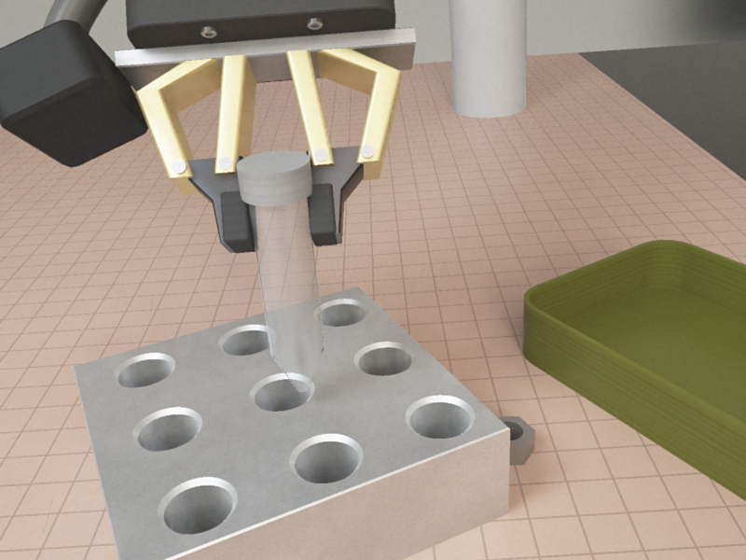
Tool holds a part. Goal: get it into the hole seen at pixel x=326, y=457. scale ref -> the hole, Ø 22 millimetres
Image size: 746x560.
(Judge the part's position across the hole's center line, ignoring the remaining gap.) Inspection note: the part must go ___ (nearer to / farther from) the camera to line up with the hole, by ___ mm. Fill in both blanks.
Nearer to, 31 mm
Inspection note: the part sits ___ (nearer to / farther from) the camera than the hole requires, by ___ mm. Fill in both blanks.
Farther from, 31 mm
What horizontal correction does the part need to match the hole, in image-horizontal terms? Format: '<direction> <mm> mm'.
right 5 mm
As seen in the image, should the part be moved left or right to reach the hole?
Right
